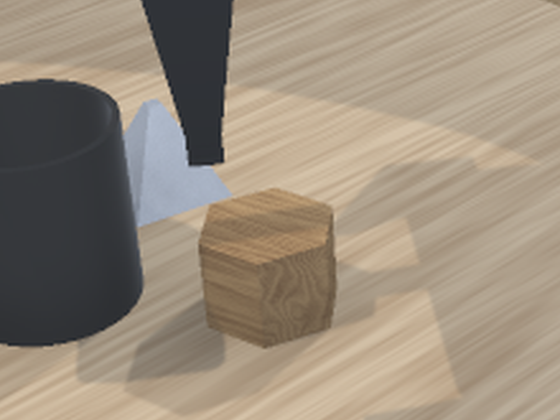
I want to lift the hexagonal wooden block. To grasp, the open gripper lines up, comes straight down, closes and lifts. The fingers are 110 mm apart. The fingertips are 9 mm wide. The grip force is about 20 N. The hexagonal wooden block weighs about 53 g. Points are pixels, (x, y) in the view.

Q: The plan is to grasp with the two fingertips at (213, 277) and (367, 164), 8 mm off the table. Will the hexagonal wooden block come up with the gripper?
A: No
